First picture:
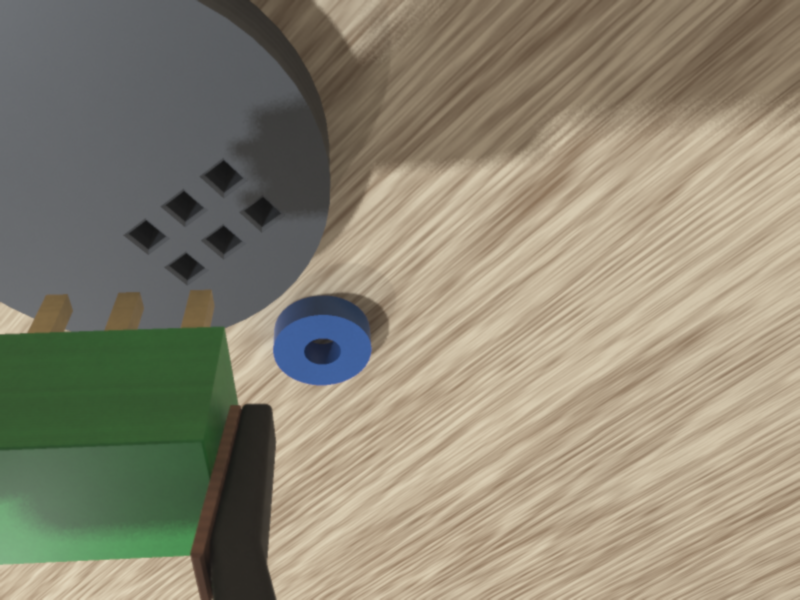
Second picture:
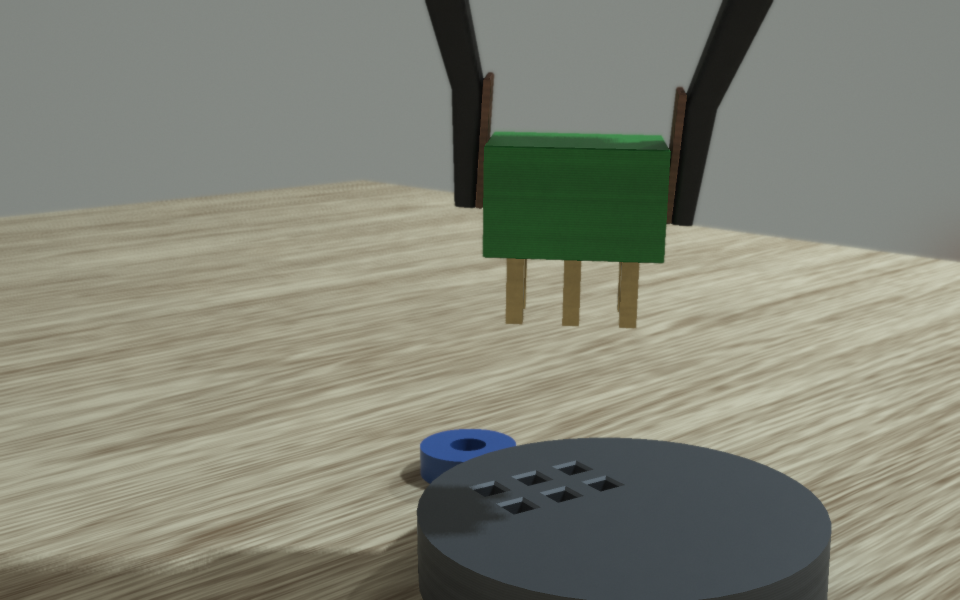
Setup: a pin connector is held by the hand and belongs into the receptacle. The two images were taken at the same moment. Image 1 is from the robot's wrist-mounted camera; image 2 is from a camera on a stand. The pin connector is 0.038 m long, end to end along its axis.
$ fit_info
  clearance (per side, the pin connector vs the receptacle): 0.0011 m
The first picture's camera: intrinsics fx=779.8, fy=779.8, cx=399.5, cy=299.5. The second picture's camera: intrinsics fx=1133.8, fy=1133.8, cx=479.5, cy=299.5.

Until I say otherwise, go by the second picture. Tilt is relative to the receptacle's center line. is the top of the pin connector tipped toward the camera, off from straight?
yes

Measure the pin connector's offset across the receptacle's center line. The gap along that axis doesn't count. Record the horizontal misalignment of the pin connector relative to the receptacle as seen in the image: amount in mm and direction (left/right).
5.3 mm right

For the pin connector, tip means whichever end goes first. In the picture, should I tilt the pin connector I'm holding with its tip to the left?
No

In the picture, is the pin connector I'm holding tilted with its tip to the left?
Yes

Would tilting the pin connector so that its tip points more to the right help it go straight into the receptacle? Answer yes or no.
yes

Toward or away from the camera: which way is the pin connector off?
Toward the camera
